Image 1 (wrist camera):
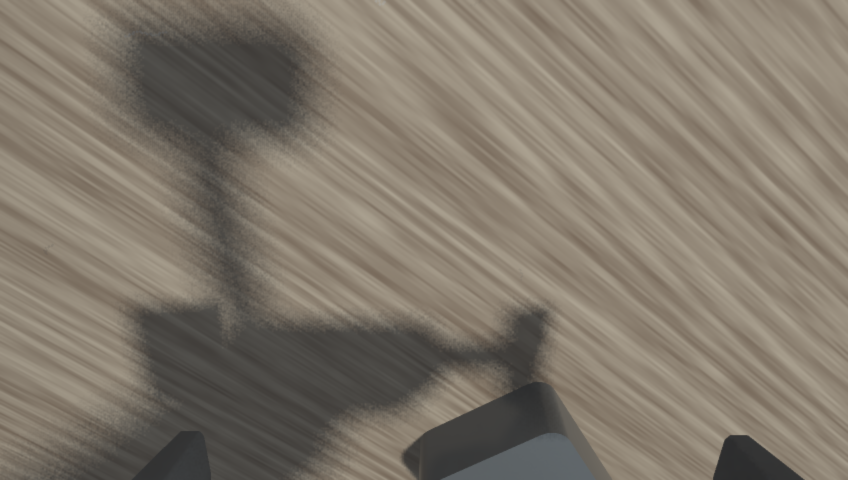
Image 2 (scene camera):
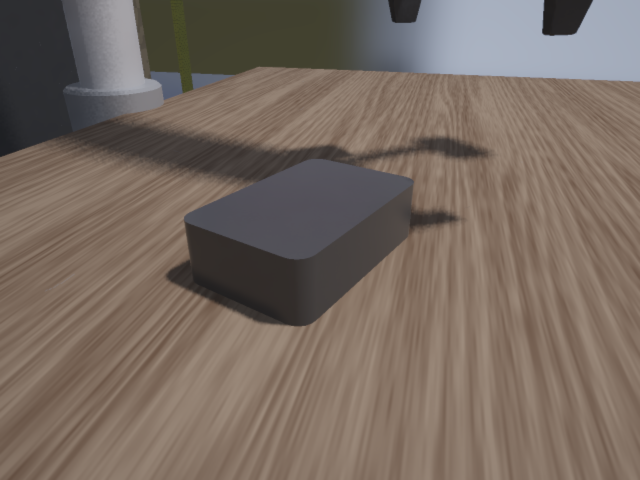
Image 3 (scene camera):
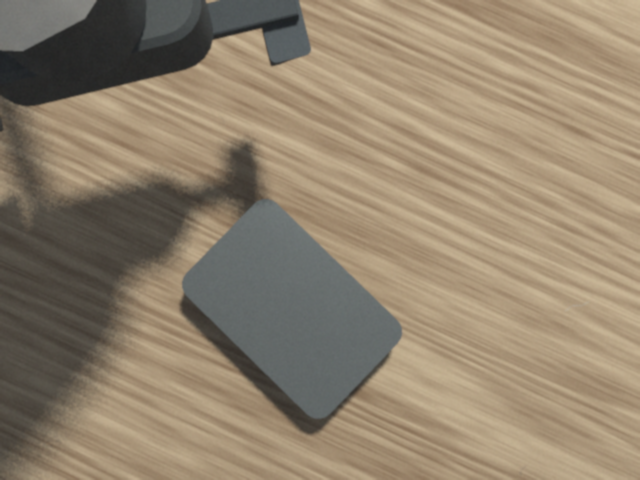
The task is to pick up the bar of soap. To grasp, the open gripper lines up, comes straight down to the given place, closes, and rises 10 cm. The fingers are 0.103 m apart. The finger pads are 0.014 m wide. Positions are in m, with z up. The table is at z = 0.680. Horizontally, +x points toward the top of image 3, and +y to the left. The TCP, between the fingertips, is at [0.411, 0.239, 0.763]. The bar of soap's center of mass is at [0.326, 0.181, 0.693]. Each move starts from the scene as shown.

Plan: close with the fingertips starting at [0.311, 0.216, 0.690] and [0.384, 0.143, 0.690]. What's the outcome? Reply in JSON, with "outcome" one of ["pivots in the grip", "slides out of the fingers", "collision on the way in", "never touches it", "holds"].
{"outcome": "holds"}

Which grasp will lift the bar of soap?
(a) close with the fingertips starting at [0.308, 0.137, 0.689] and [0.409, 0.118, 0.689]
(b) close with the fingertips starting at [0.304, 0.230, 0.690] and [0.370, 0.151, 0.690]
(b)

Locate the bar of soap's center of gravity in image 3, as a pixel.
[292, 307]

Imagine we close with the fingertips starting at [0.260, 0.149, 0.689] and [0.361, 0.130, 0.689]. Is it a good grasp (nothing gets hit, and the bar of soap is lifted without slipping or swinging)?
No.

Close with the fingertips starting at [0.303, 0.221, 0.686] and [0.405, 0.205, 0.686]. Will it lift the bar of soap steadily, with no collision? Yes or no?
No

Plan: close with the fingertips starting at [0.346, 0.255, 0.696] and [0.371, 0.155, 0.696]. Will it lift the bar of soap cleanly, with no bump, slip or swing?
No

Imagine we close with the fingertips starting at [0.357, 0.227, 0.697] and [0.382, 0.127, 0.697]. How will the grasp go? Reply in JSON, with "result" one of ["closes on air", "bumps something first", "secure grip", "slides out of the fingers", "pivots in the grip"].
{"result": "slides out of the fingers"}

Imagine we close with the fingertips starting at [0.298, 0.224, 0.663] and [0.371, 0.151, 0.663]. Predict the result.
A finger hits the table on the way in.

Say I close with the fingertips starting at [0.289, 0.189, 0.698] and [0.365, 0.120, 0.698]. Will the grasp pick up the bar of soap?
Yes.

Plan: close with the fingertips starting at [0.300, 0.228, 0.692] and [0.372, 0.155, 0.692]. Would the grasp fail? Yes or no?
No
